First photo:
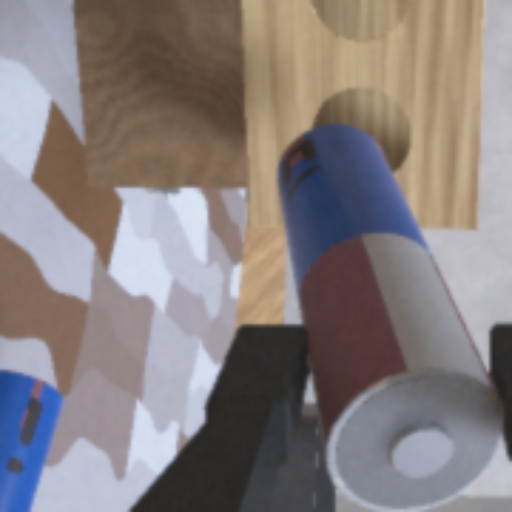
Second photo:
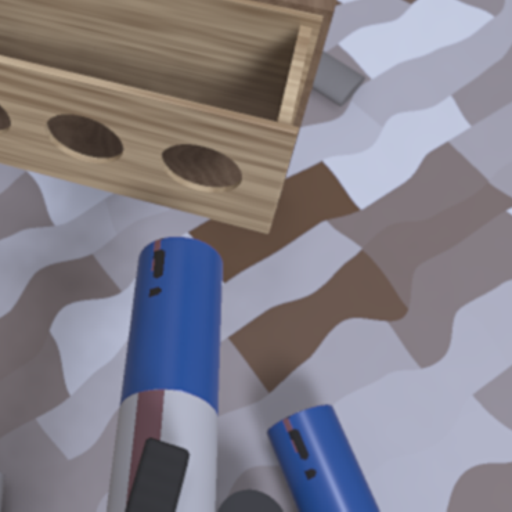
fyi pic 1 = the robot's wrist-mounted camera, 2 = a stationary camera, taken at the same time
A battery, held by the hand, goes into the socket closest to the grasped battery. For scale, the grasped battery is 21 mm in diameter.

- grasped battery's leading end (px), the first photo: (332, 174)
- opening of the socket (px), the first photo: (361, 137)
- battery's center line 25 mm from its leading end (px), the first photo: (353, 241)
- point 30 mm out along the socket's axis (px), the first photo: (351, 174)
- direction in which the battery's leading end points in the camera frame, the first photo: [-0.21, -0.40, 0.89]
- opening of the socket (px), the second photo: (200, 169)
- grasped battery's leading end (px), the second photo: (180, 263)
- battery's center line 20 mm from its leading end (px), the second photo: (174, 332)
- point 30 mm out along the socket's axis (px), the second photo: (171, 271)
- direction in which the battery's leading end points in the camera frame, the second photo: [0.11, -0.64, 0.76]
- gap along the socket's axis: 25.3 mm
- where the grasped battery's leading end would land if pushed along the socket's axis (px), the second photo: (204, 178)
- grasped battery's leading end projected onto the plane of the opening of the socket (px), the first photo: (343, 142)
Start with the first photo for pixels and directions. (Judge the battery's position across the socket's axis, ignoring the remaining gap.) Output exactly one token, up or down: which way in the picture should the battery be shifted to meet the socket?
up
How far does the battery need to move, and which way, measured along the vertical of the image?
1.3 mm toward the top
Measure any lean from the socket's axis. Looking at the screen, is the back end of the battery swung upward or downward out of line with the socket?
downward
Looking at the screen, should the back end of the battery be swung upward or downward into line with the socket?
upward
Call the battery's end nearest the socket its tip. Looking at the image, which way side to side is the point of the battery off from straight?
Left
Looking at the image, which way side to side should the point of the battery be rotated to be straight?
Right
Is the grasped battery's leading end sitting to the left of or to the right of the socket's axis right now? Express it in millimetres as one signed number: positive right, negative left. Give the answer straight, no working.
-4.0
